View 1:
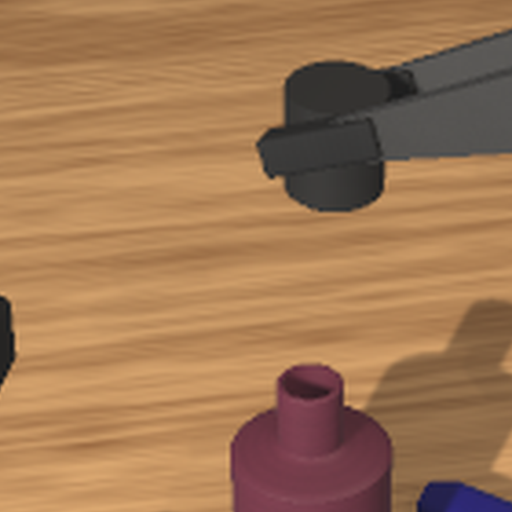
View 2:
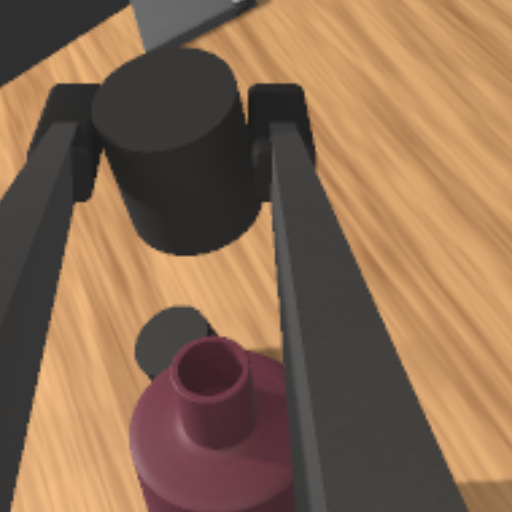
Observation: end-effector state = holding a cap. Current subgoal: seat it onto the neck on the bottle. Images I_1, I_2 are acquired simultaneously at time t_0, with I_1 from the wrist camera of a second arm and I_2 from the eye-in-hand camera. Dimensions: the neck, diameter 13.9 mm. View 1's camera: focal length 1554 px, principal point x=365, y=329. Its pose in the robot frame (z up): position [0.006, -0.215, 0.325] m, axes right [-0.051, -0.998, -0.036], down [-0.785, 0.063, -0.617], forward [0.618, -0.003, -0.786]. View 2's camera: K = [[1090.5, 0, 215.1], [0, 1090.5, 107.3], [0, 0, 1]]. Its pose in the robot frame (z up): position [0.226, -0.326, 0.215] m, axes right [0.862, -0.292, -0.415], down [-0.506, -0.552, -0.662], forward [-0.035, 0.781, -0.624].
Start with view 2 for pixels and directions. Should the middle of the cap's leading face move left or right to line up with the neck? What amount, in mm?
2.8 mm left
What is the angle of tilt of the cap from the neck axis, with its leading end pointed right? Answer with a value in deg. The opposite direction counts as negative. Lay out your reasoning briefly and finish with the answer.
Leading end at x=197, y=203
20 mm back along its center line: x=165, y=104
If it were straight, that would be at x=177, y=96
The difference has a component of 13.3 px left
At about 7.68 px/mm, that's 13.3 / 7.68 = 1.7 mm
Its rear end leans asin(1.7 / 20) = 5° that way, so its leading end points right
=> +5
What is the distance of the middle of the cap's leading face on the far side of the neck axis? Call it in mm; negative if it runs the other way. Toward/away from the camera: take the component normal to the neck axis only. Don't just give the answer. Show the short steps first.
View 2: leading end at x=197, y=203, neck at x=210, y=367
View 1: leading end at x=334, y=184, neck at x=309, y=382
Let g be the gap along the axis, d the offset away from view 2's camera, and s the offset to the right in view 2
s ≈ 2.8 mm
In view 2 it looks 22.7 mm out along the axis: 0.6 g + 0.8 d - 0.01 s = 22.7
In view 1 it looks 37.5 mm out along the axis: 0.81 g + 0.09 d + 0.58 s = 37.5
Solving: g = 44.9 mm, d = -5.2 mm
=> -5.2
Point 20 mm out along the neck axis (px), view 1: x=308, y=300
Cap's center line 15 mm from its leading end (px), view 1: x=336, y=116
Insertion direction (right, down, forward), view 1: [0.00, 0.83, 0.56]
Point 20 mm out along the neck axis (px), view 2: x=195, y=292
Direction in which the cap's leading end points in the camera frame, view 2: [0.19, 0.71, 0.68]
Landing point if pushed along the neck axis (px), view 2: x=231, y=388
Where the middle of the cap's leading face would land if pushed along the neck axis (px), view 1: x=335, y=375
